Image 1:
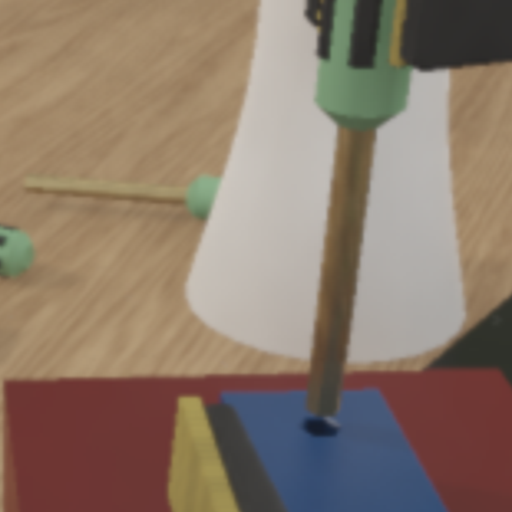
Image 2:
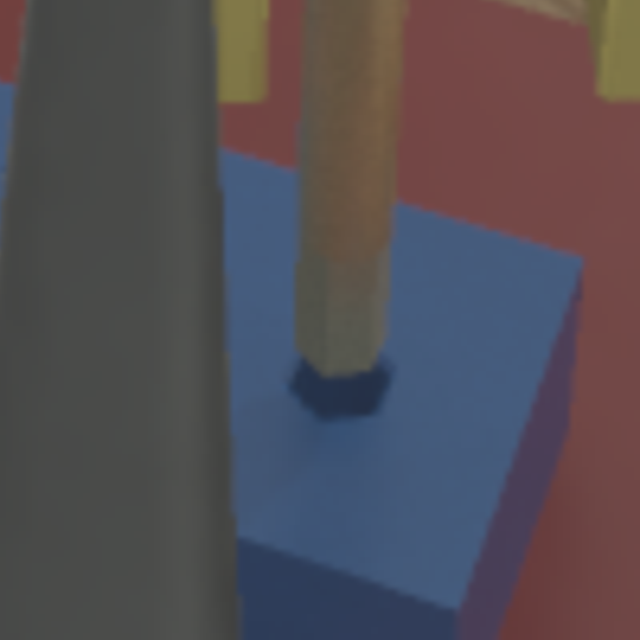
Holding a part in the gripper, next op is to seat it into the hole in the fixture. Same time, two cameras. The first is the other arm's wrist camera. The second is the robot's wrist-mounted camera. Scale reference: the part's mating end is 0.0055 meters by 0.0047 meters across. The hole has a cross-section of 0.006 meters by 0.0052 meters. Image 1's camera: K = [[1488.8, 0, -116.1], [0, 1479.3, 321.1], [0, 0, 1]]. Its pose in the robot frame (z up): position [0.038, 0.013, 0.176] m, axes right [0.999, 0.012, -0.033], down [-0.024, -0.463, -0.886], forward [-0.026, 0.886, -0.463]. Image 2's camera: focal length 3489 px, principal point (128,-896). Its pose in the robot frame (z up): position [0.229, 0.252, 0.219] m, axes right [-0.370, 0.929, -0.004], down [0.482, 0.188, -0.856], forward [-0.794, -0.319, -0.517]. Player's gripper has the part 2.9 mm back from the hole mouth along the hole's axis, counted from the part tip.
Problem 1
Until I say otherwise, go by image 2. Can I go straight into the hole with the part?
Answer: Yes. It's lined up and straight, so slide it straight in.
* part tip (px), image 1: (322,410)
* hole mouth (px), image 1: (319,426)
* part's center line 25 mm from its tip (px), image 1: (340,266)
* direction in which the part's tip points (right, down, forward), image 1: [0.03, 0.89, 0.46]
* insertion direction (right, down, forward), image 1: [0.03, 0.89, 0.46]
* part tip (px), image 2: (340,343)
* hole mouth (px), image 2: (339,376)
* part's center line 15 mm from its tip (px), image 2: (347,161)
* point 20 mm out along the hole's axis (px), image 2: (349,132)
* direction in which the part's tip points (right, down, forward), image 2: [0.00, 0.85, 0.52]
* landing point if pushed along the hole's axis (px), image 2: (338,376)
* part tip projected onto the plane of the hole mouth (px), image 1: (320,426)
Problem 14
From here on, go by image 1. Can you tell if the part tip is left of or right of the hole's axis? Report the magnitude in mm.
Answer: 0.1 mm right
